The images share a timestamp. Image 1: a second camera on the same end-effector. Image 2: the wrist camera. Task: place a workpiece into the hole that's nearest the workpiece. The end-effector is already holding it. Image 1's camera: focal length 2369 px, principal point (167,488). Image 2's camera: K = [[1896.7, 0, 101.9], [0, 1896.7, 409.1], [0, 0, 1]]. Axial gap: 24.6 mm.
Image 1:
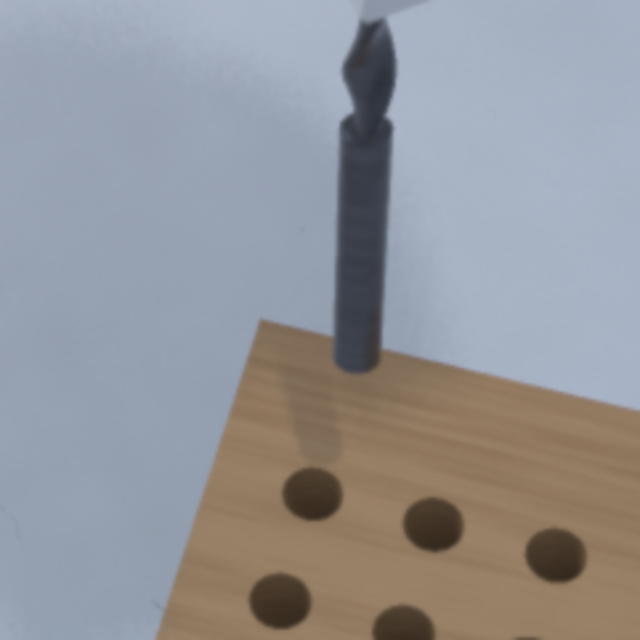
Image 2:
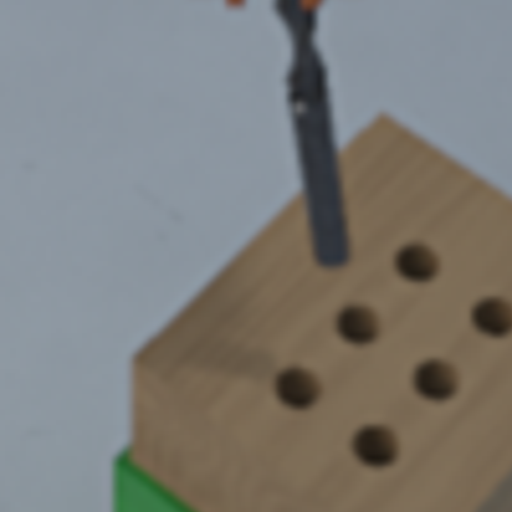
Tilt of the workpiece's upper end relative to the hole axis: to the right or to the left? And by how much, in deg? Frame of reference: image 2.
left, 11°
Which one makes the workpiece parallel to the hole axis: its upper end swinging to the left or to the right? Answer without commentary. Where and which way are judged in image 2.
right
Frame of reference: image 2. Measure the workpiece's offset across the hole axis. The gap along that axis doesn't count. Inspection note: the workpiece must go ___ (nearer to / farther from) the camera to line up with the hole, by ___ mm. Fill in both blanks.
Nearer to, 2.2 mm
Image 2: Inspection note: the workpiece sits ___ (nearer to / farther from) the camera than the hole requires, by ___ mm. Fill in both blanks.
Farther from, 2.2 mm
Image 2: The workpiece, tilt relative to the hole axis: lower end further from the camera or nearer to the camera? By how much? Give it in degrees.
nearer, 1°
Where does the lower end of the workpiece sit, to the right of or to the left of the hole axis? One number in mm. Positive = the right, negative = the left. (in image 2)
+1.3
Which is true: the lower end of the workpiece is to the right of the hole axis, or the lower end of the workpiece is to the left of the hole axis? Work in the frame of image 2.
right
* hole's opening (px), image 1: (312,494)
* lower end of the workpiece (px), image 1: (356,359)
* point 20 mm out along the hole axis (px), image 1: (323,381)
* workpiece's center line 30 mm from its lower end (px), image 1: (368,78)
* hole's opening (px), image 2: (297,387)
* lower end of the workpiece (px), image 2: (332,255)
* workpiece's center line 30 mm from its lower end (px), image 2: (303,61)
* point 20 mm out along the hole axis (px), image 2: (313,295)
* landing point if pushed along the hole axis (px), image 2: (311,373)
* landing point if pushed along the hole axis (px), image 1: (340,500)
